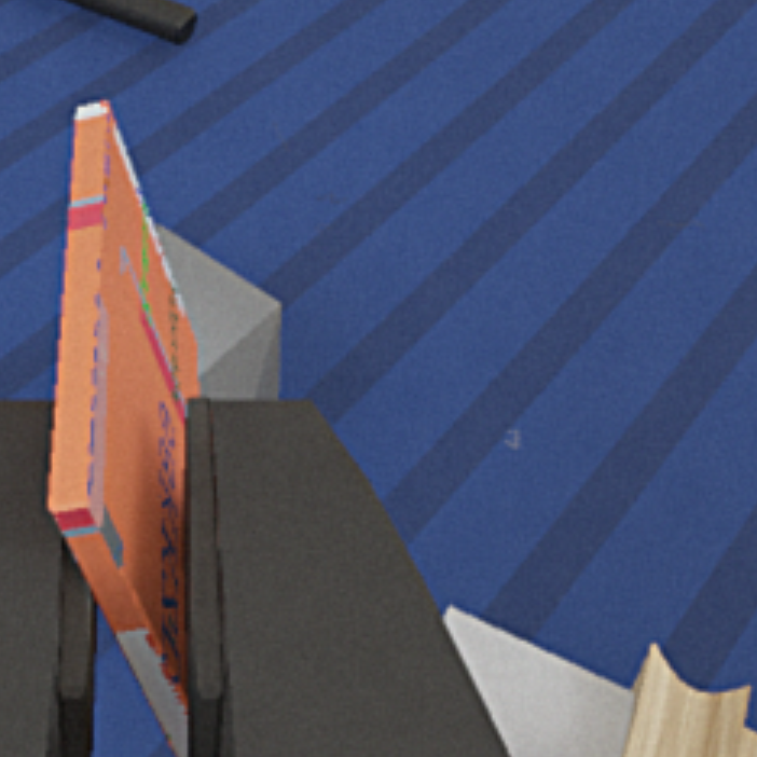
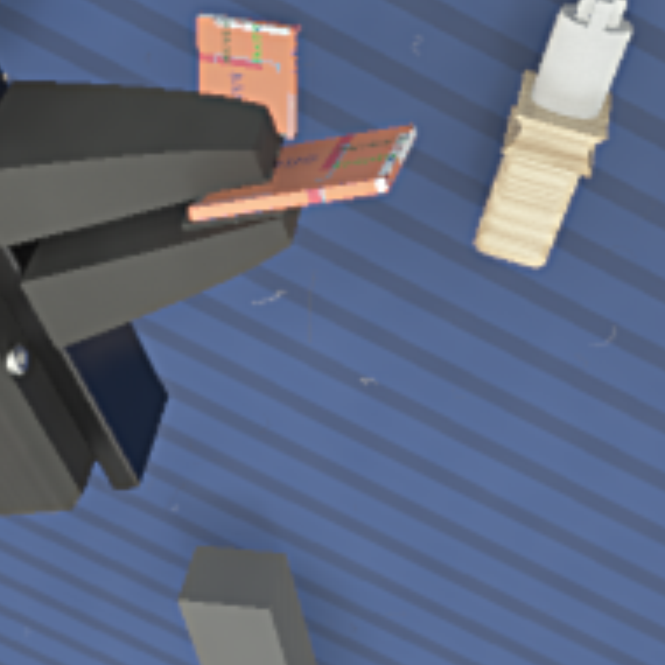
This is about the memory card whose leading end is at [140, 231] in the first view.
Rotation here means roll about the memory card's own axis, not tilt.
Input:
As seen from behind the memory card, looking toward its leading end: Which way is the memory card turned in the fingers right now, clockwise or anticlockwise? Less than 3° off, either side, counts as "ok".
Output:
anticlockwise
